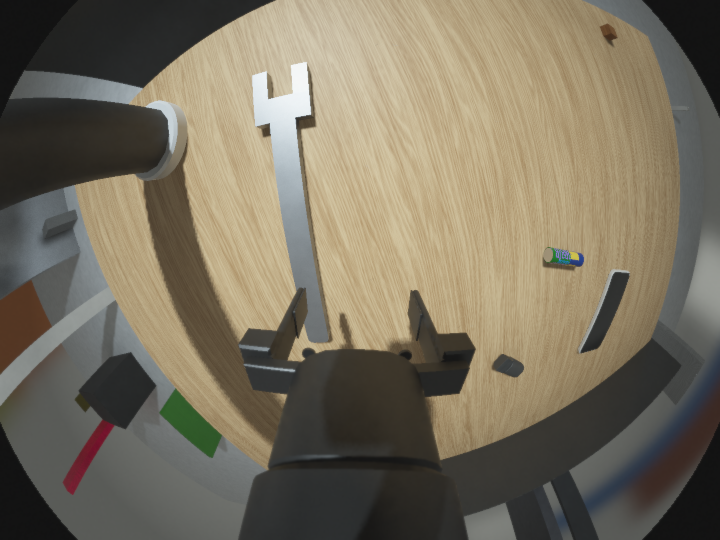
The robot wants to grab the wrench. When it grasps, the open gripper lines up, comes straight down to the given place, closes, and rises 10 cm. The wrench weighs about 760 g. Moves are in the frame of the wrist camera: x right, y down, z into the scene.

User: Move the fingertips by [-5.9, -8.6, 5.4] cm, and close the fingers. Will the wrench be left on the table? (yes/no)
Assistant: no

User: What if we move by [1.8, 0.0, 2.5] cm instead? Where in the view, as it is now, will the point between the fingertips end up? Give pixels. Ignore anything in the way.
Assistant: [383, 297]

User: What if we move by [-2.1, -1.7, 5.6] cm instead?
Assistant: [333, 273]
